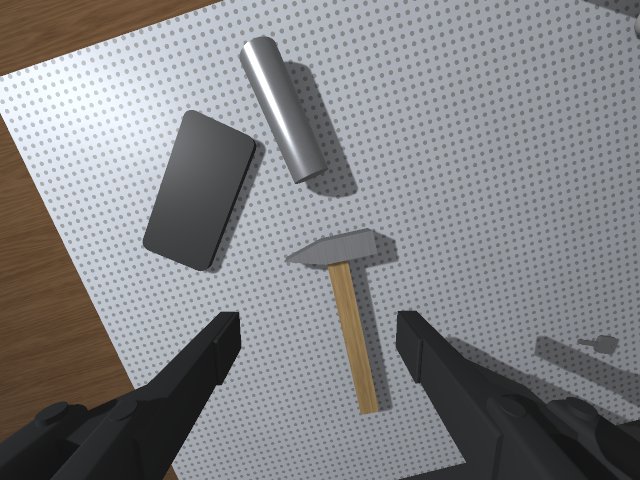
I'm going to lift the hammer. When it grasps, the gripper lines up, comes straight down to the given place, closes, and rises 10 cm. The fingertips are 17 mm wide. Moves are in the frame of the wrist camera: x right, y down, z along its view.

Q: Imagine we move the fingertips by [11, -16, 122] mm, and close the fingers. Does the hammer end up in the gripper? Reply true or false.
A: false

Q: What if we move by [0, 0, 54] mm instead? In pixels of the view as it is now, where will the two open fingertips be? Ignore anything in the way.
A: [268, 298] and [369, 297]

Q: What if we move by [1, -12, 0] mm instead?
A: [242, 303] and [397, 302]
